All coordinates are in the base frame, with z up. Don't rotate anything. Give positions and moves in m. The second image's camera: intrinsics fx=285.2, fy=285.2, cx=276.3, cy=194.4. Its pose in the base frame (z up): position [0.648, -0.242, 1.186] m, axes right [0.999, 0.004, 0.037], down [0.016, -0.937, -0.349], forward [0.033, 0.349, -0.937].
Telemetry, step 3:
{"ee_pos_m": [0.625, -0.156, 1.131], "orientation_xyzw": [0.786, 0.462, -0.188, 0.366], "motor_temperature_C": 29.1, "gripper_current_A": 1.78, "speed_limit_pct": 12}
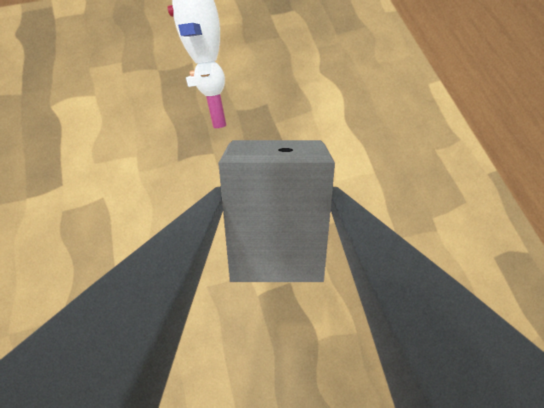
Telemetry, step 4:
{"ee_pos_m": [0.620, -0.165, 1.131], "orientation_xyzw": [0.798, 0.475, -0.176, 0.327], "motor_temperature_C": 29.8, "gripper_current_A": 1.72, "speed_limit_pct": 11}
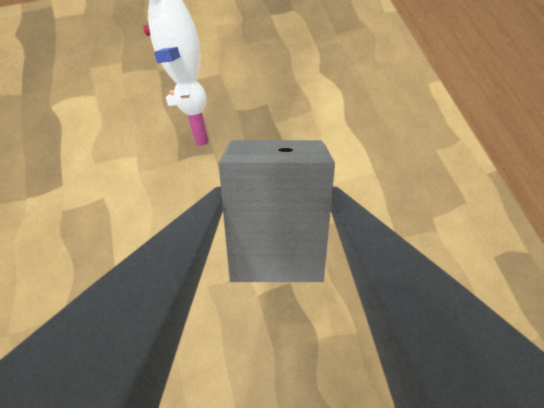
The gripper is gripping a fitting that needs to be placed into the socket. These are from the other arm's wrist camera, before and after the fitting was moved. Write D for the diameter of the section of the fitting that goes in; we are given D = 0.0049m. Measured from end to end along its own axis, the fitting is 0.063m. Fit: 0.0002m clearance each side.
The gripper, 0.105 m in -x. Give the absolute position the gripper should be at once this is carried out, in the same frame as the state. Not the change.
[0.515, -0.165, 1.131]

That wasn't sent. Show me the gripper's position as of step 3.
[0.625, -0.156, 1.131]

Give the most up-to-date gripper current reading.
1.72 A
